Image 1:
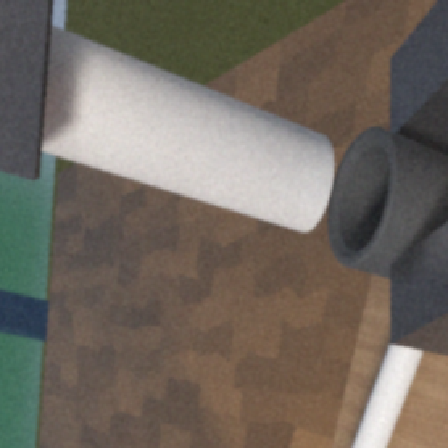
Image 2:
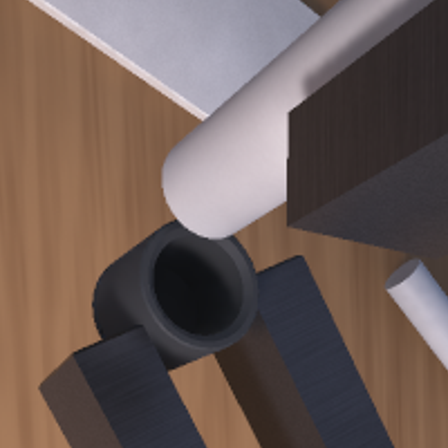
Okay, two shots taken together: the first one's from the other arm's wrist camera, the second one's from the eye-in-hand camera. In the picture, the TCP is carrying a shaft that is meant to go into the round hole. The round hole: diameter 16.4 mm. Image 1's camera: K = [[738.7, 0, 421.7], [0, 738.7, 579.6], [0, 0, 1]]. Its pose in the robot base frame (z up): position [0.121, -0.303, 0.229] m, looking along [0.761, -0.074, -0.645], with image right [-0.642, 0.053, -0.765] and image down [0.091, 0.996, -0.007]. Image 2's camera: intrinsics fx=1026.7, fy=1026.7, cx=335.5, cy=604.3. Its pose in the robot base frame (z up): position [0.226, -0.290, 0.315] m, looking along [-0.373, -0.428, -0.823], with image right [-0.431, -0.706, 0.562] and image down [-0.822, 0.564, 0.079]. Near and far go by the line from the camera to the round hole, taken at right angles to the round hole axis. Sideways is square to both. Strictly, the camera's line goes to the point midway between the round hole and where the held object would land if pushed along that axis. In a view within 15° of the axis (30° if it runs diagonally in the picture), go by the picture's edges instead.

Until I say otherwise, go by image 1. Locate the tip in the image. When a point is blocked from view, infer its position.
(311, 184)
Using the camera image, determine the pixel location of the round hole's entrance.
(358, 197)
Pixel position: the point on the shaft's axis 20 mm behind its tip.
(202, 145)
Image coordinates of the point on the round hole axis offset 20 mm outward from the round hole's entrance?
(244, 156)
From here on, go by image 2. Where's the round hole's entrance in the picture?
(202, 283)
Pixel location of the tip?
(207, 188)
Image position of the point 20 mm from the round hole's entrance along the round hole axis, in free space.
(259, 252)
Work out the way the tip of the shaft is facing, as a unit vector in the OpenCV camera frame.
[-0.53, -0.03, 0.85]
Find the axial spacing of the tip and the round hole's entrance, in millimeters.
1.6
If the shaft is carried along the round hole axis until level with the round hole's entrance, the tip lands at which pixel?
(203, 191)
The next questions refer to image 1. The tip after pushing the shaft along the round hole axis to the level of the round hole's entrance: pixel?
(319, 187)
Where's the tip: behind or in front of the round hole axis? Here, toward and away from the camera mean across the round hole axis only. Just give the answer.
behind
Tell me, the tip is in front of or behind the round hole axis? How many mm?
15.2 mm behind
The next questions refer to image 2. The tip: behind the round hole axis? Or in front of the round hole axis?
behind
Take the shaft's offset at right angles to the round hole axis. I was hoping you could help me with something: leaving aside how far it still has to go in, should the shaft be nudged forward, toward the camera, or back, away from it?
forward
